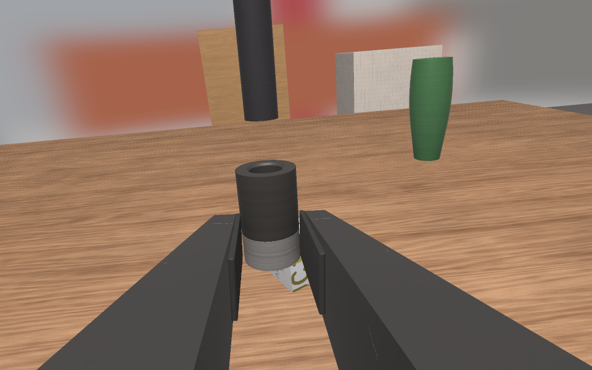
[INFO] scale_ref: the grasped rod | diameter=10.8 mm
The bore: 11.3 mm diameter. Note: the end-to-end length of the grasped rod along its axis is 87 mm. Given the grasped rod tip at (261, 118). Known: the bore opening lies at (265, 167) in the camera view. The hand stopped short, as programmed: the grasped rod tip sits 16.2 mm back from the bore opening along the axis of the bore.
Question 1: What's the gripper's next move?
It's lined up and straight, so slide it straight in.
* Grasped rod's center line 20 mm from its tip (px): (255, 51)
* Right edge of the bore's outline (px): (282, 166)
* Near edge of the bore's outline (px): (265, 172)
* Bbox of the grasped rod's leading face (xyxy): [244, 116, 278, 121]
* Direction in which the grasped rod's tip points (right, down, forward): [0.06, 0.95, 0.32]
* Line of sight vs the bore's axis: 74°
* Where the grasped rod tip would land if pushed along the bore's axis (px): (265, 167)
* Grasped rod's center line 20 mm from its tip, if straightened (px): (255, 51)
